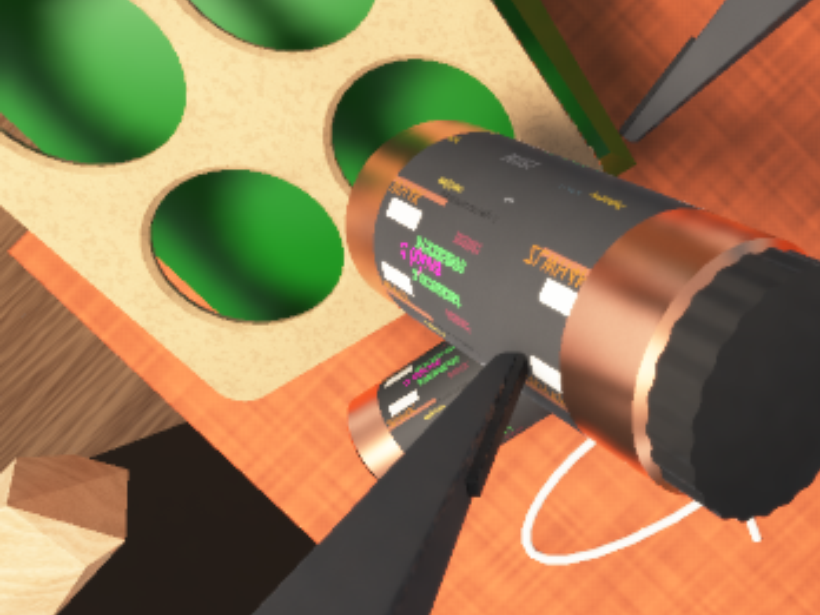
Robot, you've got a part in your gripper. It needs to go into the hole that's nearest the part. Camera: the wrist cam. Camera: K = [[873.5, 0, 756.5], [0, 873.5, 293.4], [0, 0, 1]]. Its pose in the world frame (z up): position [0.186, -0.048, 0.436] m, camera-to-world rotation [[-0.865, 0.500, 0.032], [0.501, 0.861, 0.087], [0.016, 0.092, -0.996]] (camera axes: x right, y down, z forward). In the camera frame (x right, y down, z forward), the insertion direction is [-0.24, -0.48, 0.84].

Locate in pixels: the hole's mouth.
(425, 148)
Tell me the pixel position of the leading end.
(440, 215)
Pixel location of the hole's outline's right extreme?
(514, 167)
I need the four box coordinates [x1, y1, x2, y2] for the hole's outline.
[329, 61, 515, 227]
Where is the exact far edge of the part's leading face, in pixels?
(434, 300)
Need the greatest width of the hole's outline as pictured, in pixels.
189 px
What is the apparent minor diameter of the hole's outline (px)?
164 px
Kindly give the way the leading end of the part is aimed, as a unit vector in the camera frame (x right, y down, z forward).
[-0.72, -0.31, 0.61]
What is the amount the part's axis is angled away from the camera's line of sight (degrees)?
32°
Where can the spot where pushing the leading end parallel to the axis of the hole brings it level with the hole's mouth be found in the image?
(448, 160)
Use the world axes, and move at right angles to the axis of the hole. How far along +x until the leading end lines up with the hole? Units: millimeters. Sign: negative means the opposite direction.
3.7
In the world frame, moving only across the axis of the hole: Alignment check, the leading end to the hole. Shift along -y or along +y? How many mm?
-y, 6.4 mm
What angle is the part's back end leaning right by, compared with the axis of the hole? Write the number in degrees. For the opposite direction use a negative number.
30
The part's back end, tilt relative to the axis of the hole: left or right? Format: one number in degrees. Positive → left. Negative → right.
-30
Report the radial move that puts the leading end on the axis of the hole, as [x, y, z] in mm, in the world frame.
[3.7, -6.4, 3.3]
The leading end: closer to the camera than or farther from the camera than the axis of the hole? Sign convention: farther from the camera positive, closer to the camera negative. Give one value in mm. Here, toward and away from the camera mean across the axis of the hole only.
2.3
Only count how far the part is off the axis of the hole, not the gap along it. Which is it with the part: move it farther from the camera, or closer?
Move it closer to the camera, 2.3 mm.
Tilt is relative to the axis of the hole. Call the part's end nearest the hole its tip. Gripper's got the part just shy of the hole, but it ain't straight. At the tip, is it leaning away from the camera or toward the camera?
Away
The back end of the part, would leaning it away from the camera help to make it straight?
Yes
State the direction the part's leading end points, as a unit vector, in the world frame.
[0.49, -0.58, -0.65]
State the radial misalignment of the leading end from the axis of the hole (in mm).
8.1 mm
